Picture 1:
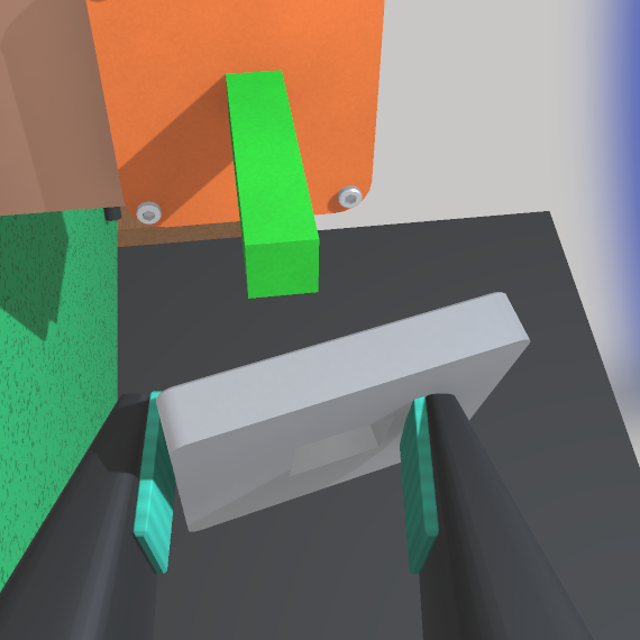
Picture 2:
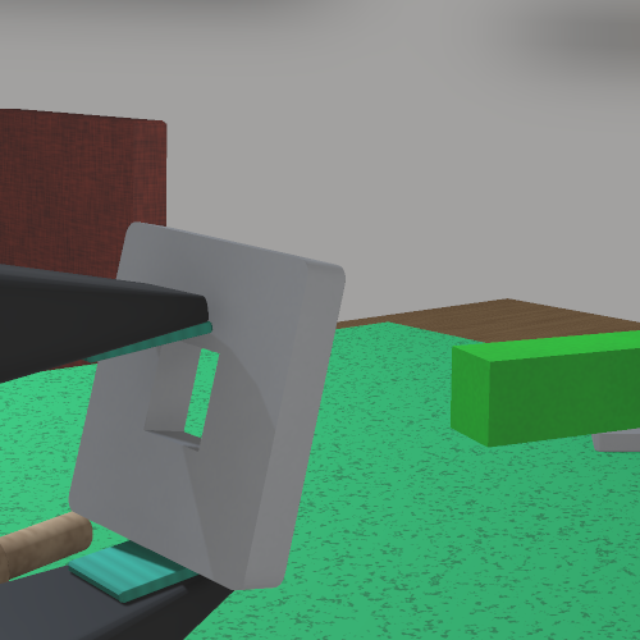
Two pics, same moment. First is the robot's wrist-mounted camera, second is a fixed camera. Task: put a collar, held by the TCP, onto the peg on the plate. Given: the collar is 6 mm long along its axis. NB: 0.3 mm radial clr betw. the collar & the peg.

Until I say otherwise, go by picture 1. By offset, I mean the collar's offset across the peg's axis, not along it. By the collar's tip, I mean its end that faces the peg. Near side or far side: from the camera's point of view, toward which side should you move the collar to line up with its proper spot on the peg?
Far side

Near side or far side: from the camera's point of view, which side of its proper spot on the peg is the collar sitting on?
Near side

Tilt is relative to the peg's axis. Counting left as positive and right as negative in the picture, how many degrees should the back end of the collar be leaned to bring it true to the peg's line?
9.9°

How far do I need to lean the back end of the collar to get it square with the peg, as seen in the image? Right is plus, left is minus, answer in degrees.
-9.9°

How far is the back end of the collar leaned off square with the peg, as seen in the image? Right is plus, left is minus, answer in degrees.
9.9°

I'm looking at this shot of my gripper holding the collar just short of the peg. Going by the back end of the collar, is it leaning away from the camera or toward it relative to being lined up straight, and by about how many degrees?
Away from the camera, 19.7°

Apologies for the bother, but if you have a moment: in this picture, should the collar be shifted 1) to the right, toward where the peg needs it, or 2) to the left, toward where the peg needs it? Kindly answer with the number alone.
2

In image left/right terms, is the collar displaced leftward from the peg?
No
